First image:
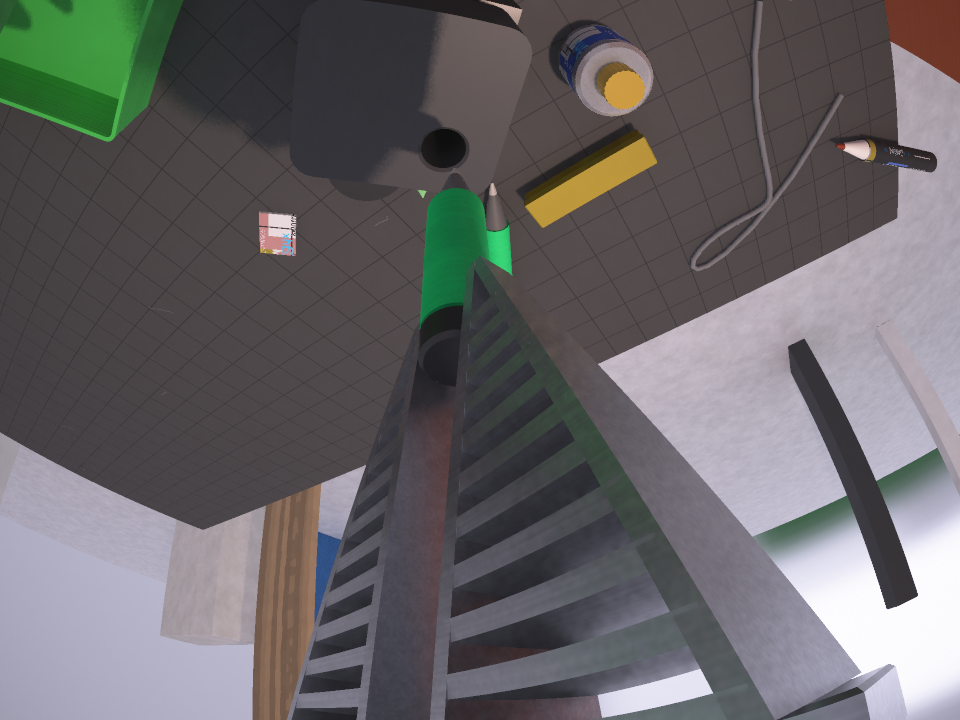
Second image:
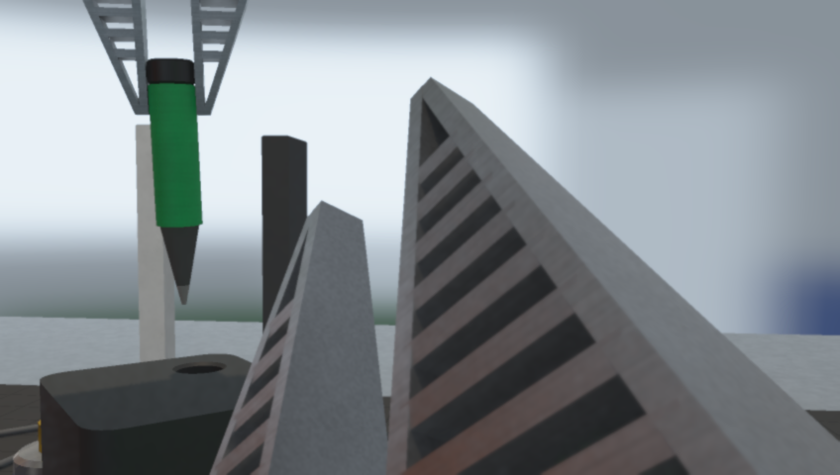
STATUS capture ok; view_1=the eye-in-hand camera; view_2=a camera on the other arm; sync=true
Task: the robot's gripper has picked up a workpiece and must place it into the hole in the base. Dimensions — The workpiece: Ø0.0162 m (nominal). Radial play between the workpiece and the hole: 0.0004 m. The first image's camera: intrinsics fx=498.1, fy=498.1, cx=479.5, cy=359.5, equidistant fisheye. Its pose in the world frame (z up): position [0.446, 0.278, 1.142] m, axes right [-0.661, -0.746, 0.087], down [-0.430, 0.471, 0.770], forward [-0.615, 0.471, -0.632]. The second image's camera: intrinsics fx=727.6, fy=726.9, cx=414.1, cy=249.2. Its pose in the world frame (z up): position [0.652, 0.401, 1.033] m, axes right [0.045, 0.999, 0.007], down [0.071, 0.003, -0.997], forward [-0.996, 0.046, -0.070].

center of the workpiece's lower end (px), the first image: (455, 170)
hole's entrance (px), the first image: (443, 150)
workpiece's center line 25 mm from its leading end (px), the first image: (455, 205)
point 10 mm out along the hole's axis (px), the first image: (444, 162)
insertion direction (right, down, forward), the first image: [-0.09, -0.77, 0.63]
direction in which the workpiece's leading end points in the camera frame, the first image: [-0.05, -0.73, 0.69]
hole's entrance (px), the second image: (199, 367)
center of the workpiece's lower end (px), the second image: (184, 304)
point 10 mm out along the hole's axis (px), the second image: (199, 341)
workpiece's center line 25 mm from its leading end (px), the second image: (180, 237)
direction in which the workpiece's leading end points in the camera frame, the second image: [0.01, 0.99, 0.15]
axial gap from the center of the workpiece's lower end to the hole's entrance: 23.9 mm
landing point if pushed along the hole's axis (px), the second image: (185, 368)
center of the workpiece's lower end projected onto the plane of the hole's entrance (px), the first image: (452, 140)

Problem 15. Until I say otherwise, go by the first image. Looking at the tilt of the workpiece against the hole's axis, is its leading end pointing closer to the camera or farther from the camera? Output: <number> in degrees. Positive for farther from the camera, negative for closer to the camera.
4

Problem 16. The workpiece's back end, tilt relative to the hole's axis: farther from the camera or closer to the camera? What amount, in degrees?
4° closer

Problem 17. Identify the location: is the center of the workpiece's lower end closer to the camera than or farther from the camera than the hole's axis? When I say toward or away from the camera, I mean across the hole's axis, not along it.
closer

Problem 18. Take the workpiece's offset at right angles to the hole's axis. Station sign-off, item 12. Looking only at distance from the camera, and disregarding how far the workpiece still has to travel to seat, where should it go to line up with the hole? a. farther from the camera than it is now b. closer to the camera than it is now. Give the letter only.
a

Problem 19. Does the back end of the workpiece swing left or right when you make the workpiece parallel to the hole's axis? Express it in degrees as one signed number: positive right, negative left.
2

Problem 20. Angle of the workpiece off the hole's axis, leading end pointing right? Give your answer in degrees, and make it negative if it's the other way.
2

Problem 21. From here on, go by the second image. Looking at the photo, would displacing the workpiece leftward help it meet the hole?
No

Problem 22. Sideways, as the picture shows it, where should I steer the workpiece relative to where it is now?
Further right
